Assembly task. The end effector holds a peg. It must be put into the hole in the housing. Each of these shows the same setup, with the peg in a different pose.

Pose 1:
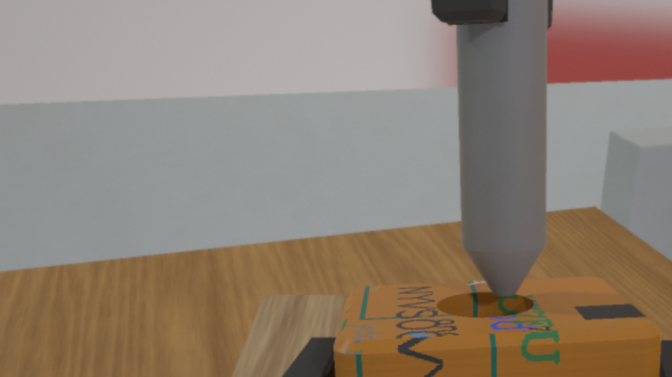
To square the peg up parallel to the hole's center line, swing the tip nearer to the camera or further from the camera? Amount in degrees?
0.0°
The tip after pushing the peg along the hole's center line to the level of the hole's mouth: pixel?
[504, 299]

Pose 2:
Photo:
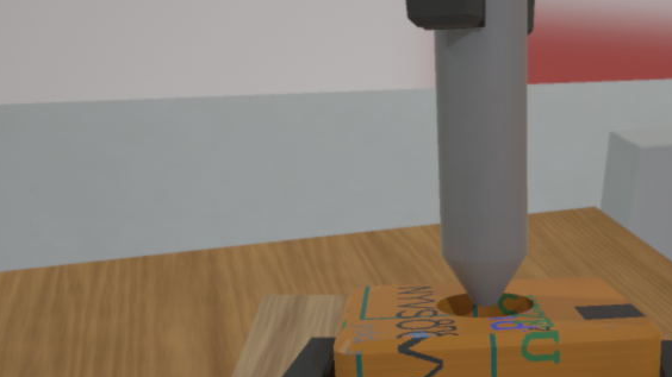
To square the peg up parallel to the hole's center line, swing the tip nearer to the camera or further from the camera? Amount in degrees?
0.0°
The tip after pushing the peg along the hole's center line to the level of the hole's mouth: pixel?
[485, 304]

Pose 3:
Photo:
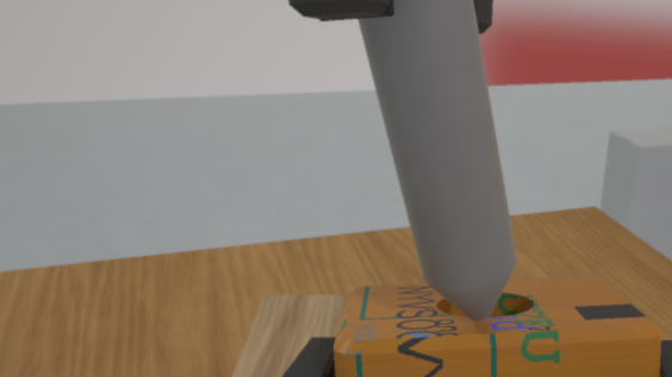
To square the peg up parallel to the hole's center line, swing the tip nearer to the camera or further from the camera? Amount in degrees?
nearer, 17.3°
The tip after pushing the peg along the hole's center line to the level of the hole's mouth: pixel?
[479, 320]

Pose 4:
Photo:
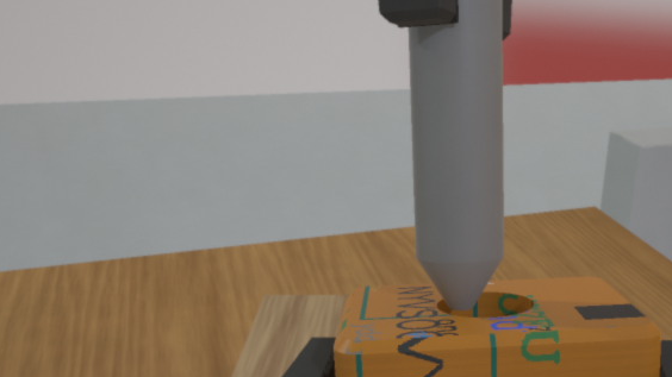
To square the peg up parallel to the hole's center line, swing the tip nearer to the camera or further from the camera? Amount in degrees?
further, 3.3°
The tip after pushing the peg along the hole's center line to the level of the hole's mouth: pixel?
[461, 309]

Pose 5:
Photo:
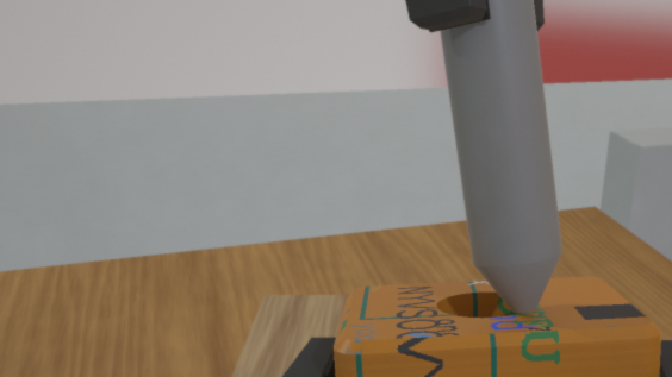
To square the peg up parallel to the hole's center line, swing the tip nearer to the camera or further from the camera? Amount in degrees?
further, 3.2°
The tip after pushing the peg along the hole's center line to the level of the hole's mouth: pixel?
[524, 313]

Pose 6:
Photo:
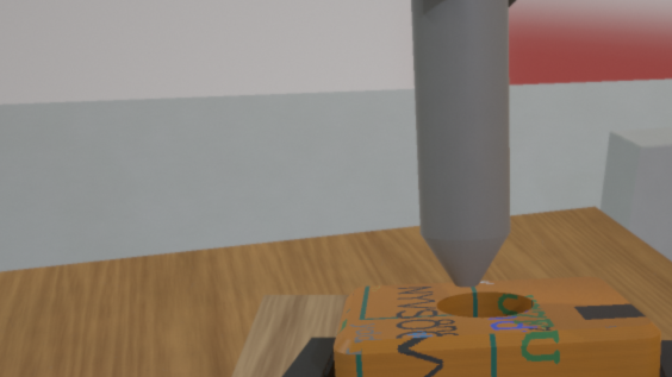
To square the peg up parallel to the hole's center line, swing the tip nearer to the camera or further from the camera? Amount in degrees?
0.0°
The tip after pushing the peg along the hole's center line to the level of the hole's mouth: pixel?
[467, 310]

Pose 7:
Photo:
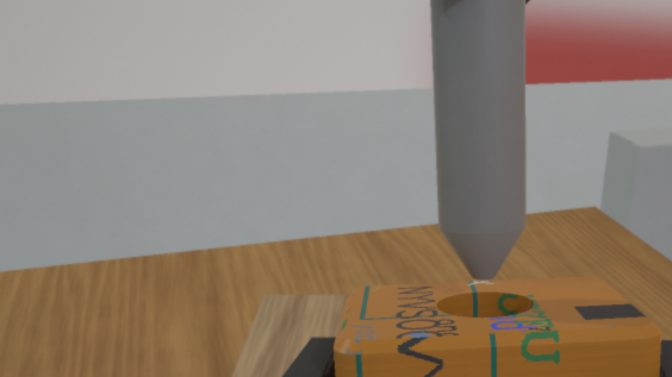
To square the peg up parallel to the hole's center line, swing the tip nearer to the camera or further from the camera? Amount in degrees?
nearer, 0.4°
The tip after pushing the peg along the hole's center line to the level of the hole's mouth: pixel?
[484, 304]

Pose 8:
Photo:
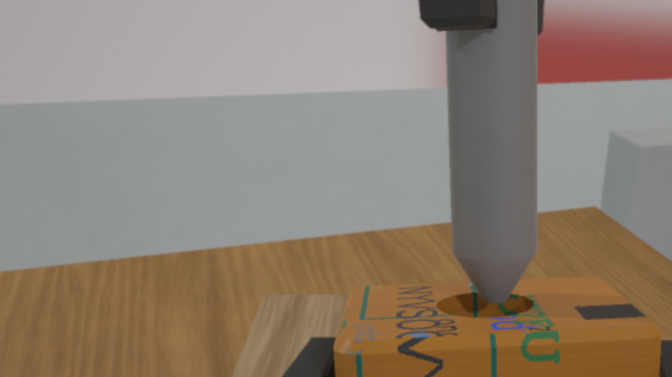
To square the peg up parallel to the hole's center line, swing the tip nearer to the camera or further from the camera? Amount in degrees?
0.0°
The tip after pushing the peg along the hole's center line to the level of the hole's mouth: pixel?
[495, 301]
